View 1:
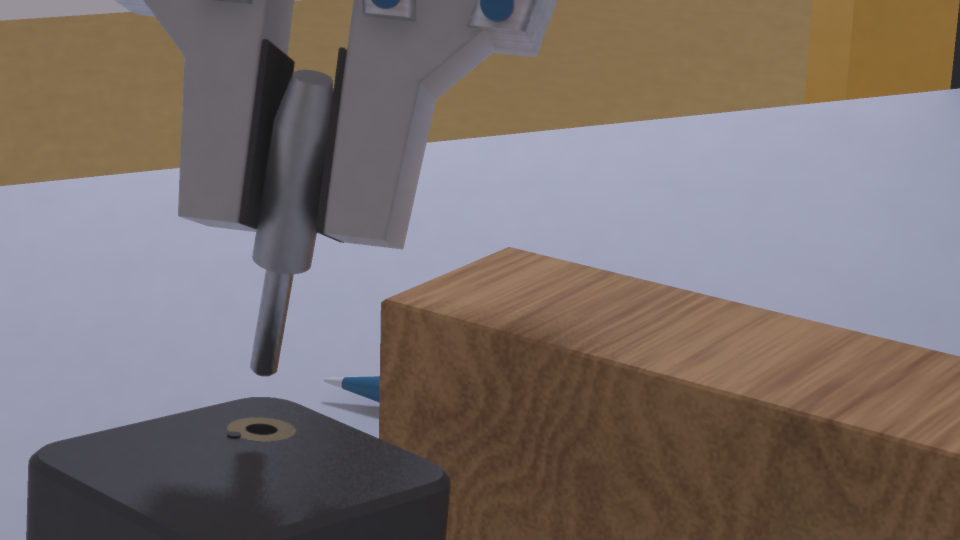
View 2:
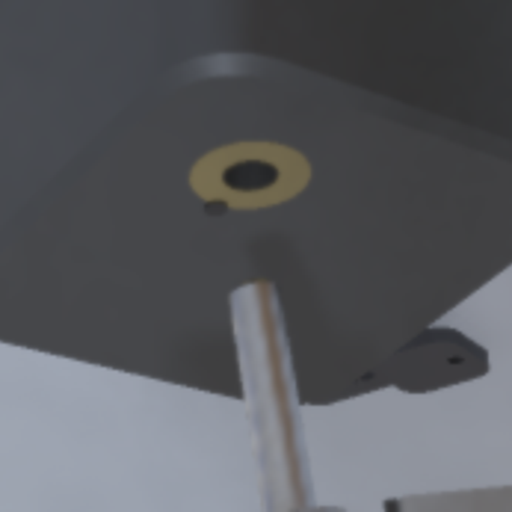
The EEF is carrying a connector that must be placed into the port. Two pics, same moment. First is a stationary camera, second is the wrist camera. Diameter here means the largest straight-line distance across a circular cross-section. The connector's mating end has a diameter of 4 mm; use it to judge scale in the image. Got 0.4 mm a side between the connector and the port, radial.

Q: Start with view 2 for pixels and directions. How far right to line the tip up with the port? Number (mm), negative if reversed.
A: 0.1
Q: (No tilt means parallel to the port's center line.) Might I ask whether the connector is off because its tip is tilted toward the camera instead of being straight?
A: Yes
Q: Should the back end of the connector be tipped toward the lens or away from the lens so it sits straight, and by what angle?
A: Toward the lens, 9°
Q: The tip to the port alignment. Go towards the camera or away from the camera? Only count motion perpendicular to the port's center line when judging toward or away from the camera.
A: Towards
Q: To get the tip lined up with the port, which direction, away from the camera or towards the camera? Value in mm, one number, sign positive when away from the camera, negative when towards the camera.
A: -1.0
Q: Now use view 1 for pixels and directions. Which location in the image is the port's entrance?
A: (261, 429)
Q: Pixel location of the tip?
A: (263, 371)
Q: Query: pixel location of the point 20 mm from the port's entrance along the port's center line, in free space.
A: (269, 298)
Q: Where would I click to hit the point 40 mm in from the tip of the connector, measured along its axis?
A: (306, 116)
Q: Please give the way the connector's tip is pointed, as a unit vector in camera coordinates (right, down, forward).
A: [-0.19, 0.89, 0.42]
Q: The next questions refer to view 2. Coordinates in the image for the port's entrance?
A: (250, 175)
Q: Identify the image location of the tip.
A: (252, 285)
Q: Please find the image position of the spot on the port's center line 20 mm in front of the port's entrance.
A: (257, 413)
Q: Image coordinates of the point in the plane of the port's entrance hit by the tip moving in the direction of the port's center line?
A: (249, 182)
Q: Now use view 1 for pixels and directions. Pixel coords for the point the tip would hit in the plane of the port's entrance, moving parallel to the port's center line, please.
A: (259, 431)
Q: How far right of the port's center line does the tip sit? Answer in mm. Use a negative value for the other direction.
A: -0.3
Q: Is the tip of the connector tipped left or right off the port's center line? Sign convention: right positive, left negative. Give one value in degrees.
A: -5
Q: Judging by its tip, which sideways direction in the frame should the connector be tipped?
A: Right
